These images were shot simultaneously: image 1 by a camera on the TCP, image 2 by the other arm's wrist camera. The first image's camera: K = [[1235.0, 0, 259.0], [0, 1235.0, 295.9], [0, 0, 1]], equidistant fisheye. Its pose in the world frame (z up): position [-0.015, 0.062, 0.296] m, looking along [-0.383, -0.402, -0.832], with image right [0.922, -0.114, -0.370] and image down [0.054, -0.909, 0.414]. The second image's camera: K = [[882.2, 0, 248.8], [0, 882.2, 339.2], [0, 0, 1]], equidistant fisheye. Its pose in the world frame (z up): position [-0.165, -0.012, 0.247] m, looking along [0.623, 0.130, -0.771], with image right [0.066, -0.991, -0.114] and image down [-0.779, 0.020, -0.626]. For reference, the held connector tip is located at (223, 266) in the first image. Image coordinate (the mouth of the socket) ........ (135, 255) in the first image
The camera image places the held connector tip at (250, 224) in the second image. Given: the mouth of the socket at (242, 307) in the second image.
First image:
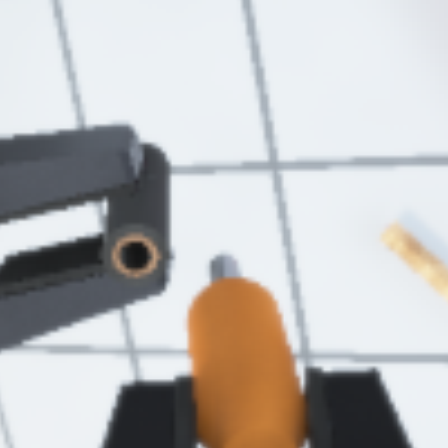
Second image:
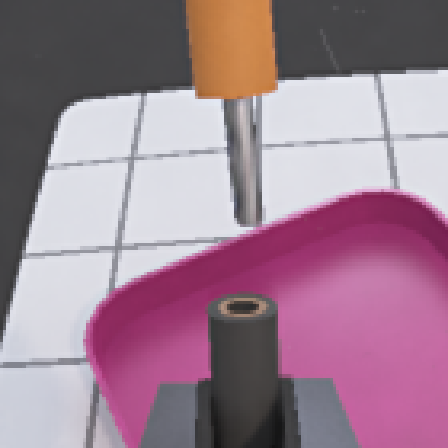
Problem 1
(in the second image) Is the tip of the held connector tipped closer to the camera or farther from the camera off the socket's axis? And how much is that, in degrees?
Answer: Closer, 3 deg

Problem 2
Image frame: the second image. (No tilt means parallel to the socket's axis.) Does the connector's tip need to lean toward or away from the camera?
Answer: It needs to lean away from the camera.

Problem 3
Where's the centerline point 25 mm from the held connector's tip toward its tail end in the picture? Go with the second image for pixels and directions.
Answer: (231, 40)

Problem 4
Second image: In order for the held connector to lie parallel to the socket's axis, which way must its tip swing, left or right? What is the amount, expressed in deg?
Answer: Left, 4 deg

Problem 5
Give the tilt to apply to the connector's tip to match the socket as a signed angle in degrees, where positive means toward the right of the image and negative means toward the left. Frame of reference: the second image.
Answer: -4°

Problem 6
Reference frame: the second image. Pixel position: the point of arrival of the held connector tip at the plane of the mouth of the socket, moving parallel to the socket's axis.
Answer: (251, 273)

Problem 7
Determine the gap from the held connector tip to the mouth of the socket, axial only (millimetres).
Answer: 7.2 mm

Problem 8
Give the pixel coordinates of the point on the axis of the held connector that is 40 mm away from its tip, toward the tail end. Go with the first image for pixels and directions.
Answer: (250, 409)

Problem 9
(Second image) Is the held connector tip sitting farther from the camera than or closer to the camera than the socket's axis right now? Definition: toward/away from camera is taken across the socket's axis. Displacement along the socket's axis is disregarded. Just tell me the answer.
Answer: Farther

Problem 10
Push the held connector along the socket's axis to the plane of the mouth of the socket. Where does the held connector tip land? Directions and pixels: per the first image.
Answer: (221, 243)

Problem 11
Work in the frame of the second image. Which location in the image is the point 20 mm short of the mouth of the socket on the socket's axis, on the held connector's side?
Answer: (237, 153)

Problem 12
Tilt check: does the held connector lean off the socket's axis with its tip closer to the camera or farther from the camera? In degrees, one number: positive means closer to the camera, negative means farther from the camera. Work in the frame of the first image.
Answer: -4

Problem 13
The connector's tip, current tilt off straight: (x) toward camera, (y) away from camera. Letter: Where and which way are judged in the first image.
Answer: y
